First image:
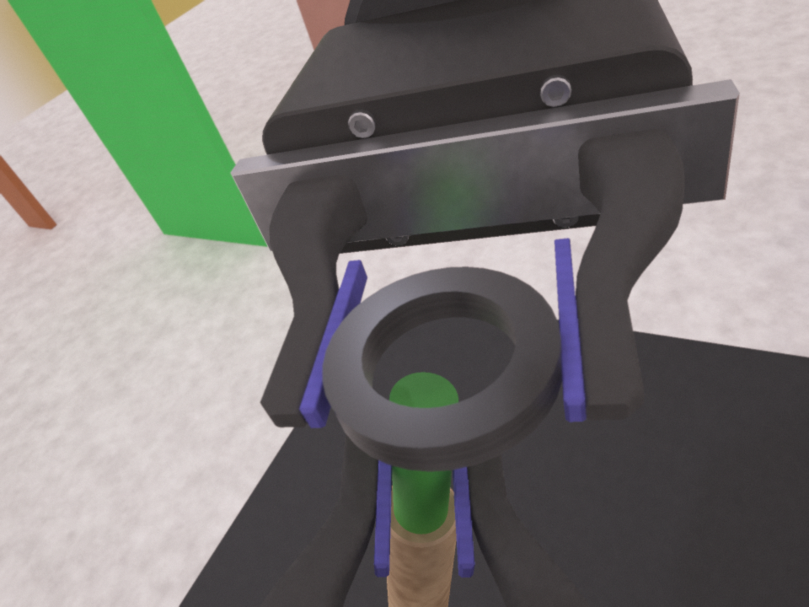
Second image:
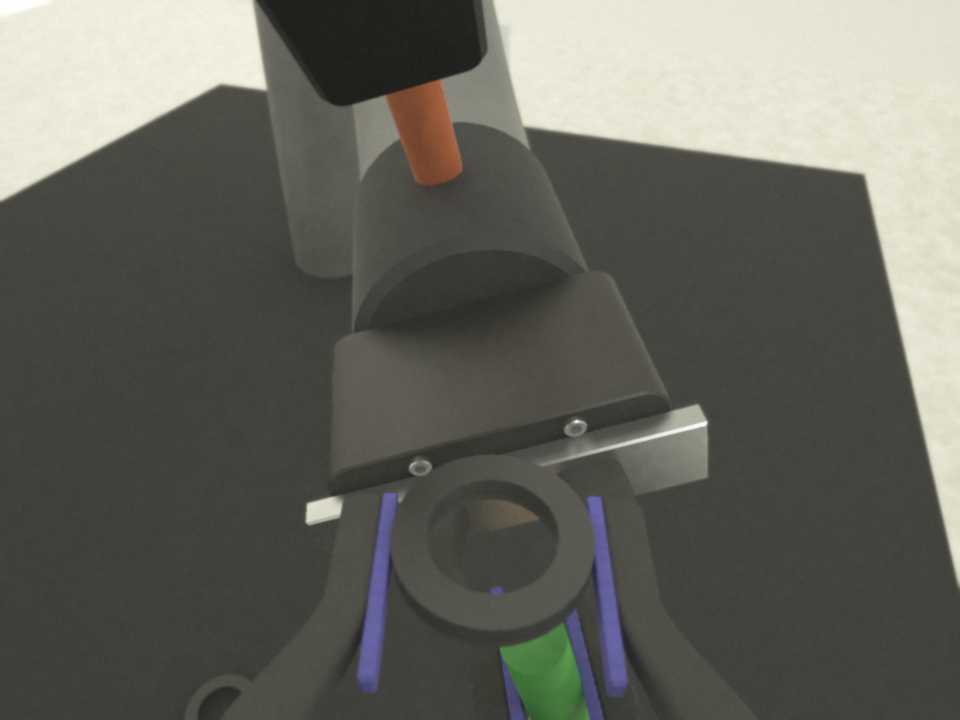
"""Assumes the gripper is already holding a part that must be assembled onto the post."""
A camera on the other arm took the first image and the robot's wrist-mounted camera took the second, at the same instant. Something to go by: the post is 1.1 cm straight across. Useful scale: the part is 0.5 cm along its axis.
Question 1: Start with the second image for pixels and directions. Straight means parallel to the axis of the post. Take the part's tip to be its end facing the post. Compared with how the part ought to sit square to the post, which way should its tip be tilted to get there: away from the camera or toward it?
Toward it
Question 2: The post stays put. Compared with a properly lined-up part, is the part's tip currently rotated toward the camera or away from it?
The tip is rotated 4.5° away from the camera.
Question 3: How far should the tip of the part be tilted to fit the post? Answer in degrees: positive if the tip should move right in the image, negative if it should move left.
+13.1°
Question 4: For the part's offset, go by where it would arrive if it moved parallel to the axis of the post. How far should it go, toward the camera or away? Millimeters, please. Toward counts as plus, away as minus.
+7 mm
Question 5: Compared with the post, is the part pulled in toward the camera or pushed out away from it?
Pushed out
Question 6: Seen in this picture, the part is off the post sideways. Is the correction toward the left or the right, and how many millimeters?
Toward the right, 1 mm
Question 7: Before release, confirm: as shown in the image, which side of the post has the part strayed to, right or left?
Left
